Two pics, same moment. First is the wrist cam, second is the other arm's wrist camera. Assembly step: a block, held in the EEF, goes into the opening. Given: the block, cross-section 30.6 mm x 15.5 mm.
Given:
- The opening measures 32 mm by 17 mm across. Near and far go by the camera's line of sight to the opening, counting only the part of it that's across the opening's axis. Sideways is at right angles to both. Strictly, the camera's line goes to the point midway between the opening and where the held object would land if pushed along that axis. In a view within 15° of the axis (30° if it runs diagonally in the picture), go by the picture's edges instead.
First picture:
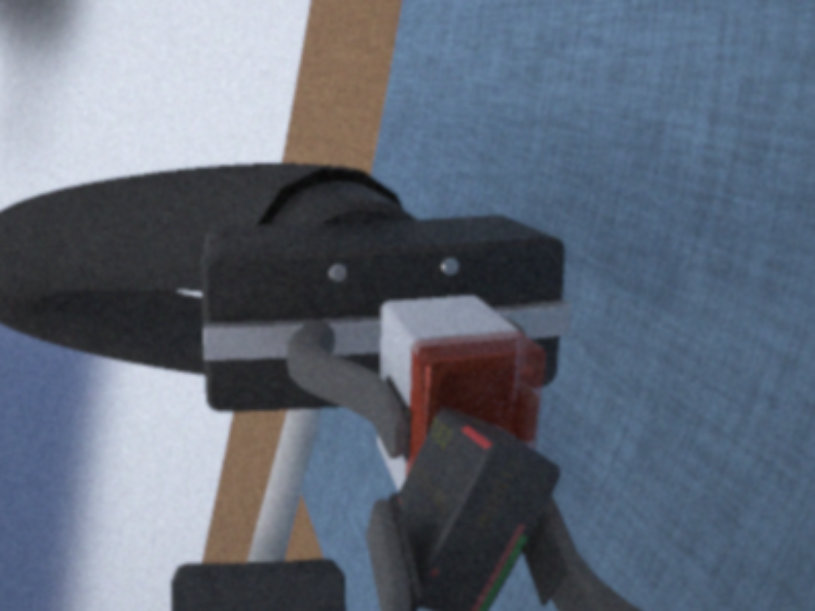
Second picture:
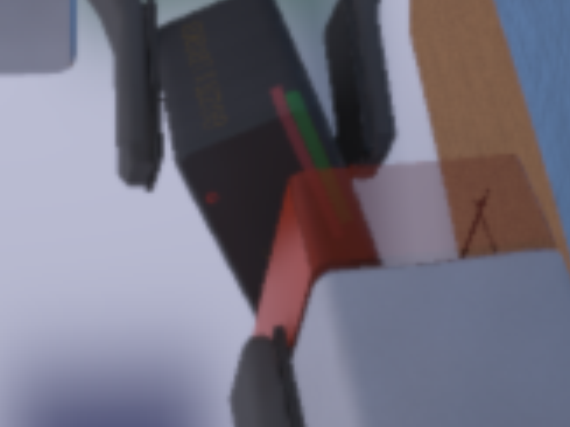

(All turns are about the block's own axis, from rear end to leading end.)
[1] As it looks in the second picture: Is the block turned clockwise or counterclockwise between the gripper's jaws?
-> counterclockwise
